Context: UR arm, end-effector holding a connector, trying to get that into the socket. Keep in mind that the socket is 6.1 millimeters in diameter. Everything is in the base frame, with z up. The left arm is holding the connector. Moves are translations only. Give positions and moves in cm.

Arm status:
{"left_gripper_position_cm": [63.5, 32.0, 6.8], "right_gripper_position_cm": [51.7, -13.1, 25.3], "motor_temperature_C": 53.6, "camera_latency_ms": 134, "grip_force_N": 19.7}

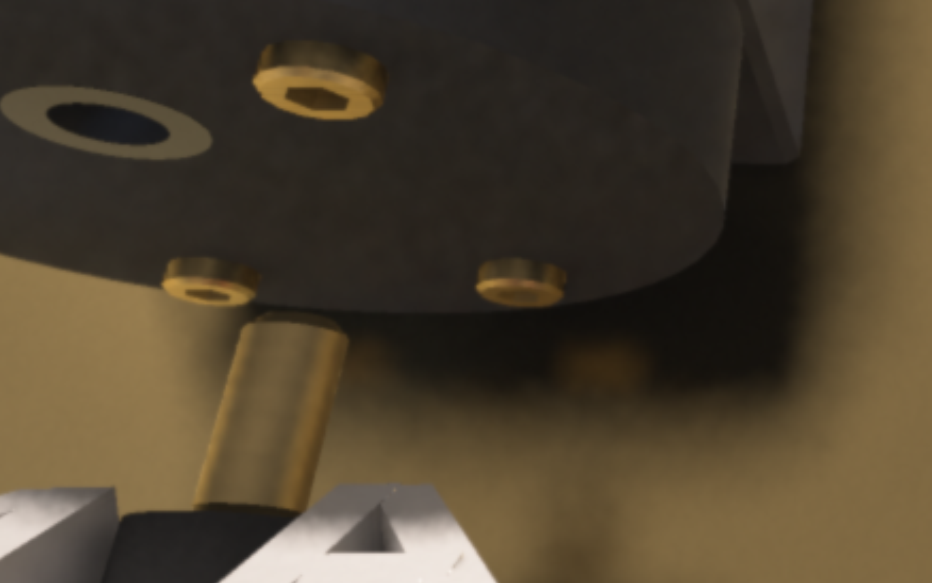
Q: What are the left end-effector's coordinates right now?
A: [63.5, 32.0, 6.8]
